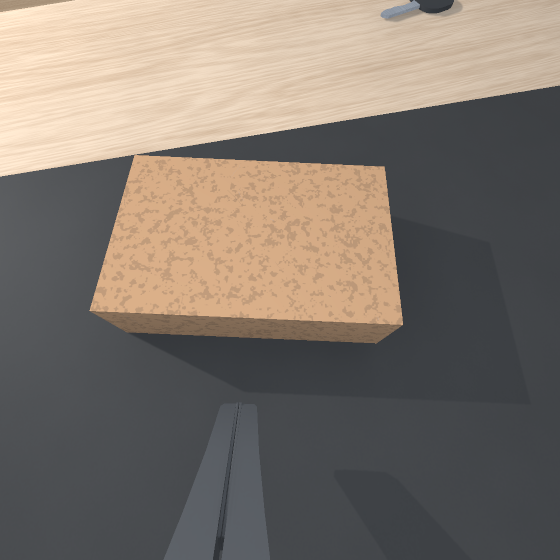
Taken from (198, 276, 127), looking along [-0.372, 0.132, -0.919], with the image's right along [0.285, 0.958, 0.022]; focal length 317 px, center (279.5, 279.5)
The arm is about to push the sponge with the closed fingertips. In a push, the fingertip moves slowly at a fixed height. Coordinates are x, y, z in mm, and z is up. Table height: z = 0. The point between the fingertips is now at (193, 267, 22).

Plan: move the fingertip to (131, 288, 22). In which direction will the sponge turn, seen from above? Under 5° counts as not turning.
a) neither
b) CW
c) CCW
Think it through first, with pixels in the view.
The push goes from (239, 409) to (253, 226).
In the view, it goes mostly up.
The center of mass is at (255, 249). Projected to the push's height, it's at (254, 238).
The push's line passes through the center of mass.
Pushing up, through the center of mass, slides it with almost no turn.
Answer: a
